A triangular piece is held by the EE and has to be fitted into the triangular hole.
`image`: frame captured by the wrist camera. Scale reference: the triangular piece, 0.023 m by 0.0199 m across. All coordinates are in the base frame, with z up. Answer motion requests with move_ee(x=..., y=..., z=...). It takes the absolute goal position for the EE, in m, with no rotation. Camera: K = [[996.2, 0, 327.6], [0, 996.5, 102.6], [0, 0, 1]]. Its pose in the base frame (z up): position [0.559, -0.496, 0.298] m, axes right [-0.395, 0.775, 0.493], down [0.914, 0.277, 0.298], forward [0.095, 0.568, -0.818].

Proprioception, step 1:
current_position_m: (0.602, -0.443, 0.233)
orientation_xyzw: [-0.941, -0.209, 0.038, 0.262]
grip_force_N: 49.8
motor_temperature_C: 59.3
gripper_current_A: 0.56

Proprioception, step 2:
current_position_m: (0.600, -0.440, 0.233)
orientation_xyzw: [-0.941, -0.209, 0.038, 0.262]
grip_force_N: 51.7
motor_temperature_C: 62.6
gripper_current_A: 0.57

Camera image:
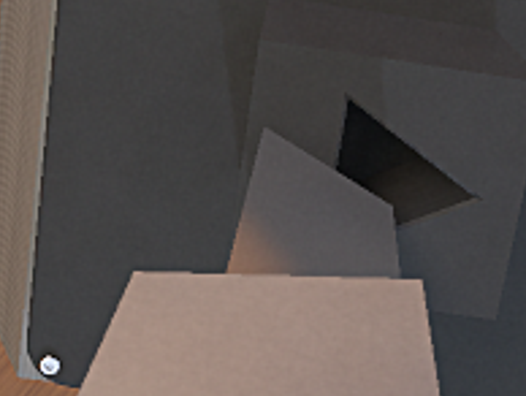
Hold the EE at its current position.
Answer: move_ee(x=0.600, y=-0.440, z=0.233)
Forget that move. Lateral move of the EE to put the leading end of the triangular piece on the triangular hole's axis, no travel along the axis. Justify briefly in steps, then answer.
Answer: Now at (0.600, -0.440, 0.233)
Move by (-0.006, 0.009, 0.005)
x: 0.600 - 0.006 = 0.594
y: -0.440 + 0.009 = -0.431
z: 0.233 + 0.005 = 0.238
Answer: move_ee(x=0.594, y=-0.431, z=0.238)
